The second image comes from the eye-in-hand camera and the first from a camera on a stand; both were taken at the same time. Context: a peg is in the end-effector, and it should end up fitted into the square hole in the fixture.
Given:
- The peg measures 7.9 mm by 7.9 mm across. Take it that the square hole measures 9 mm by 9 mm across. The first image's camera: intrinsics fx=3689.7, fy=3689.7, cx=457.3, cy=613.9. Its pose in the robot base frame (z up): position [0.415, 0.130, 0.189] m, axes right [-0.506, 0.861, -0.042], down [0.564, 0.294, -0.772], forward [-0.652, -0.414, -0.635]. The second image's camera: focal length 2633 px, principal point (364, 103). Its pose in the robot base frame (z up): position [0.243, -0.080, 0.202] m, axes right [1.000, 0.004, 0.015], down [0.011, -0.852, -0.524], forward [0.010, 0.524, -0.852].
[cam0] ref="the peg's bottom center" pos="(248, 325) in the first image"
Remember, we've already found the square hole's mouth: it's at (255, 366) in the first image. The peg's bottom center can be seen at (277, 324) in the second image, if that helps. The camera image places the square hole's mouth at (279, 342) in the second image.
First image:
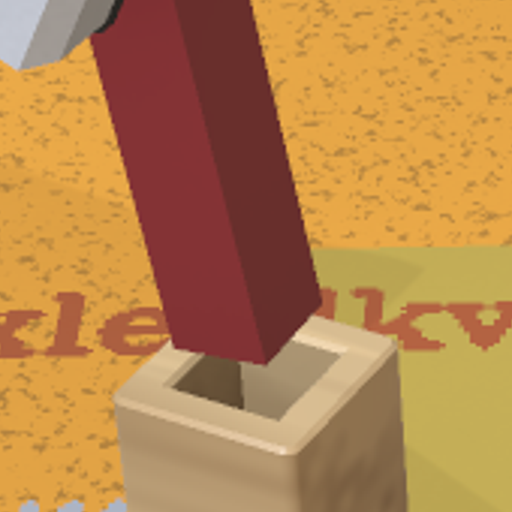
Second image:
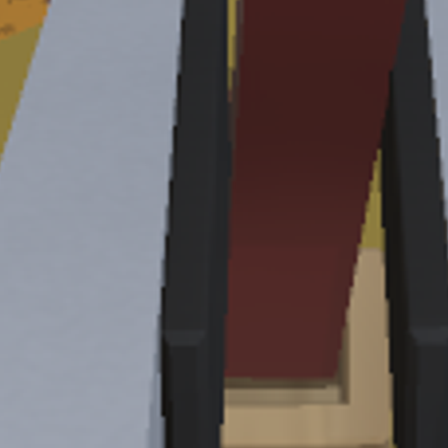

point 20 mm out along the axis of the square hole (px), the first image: (233, 127)
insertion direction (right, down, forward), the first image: [0.04, 0.77, 0.63]
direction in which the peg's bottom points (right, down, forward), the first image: [0.17, 0.77, 0.62]
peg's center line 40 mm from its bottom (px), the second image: (306, 78)
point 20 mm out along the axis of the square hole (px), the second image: (274, 201)
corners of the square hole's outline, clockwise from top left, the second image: (215, 286), (342, 284), (344, 399), (214, 401)
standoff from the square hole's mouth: 3.4 mm
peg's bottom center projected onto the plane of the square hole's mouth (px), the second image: (278, 346)
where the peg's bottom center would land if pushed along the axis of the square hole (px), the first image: (252, 365)

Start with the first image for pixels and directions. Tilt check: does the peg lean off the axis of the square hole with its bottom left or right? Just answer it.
right

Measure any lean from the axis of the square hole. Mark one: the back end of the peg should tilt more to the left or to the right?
right

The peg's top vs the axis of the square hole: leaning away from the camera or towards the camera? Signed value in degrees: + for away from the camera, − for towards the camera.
1

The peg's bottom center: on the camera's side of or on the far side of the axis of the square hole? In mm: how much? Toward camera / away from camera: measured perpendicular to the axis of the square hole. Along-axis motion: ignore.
far side, 0.2 mm
